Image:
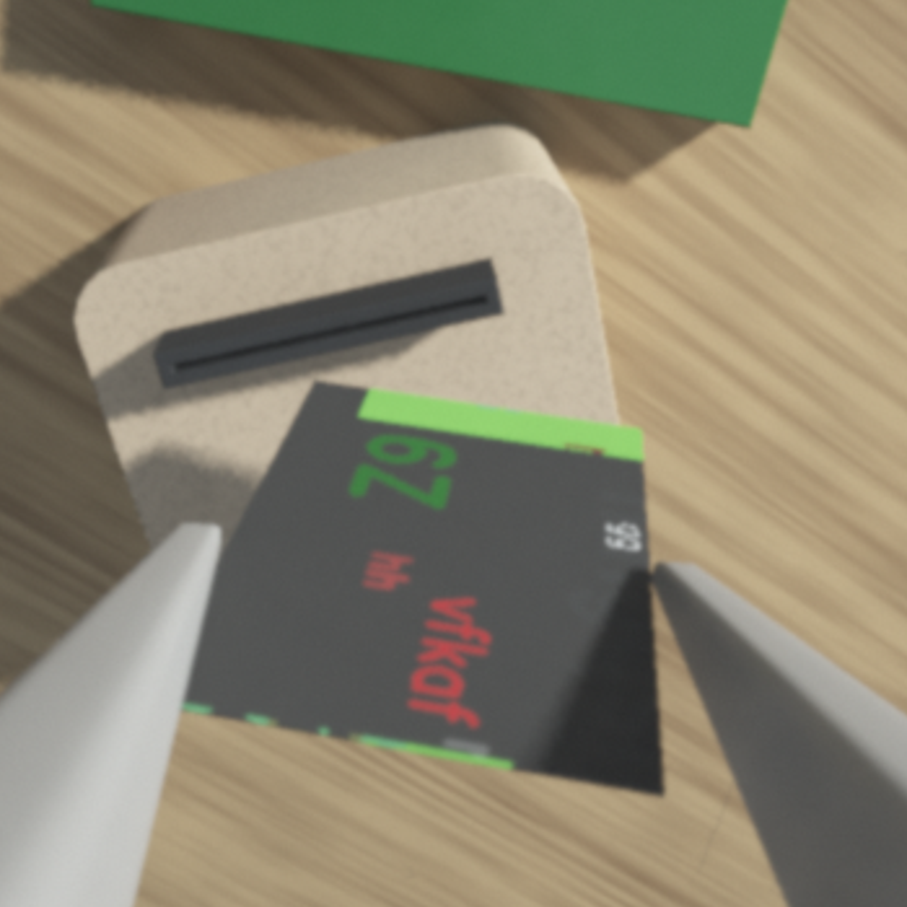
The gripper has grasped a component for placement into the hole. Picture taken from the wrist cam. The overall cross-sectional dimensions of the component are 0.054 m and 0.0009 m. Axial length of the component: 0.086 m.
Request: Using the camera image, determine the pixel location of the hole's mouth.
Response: (327, 335)

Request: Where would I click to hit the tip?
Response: (475, 405)

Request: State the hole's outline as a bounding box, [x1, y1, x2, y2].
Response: [176, 297, 481, 371]

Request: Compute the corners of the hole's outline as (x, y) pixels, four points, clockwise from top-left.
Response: (176, 364), (479, 297), (481, 305), (179, 371)

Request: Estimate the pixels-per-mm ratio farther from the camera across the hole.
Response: 5.6

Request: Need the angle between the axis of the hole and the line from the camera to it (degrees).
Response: 20

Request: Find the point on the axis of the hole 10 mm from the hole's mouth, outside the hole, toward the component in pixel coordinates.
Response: (325, 356)

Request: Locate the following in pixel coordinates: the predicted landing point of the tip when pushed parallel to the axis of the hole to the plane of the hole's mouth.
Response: (470, 381)

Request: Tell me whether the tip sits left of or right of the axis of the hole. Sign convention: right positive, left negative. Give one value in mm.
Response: 23.9

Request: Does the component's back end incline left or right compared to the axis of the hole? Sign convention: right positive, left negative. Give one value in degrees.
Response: -9

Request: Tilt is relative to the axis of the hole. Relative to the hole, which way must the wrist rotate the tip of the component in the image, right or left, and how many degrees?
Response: Left, 9 degrees

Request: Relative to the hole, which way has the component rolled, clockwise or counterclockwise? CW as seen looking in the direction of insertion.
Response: Clockwise

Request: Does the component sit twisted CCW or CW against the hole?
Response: It sits twisted 18° CW.

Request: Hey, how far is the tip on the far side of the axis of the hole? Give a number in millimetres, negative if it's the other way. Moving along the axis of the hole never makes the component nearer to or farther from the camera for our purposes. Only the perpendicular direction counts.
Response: 9.8

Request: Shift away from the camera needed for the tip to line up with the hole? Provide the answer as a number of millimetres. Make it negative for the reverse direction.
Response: -9.8
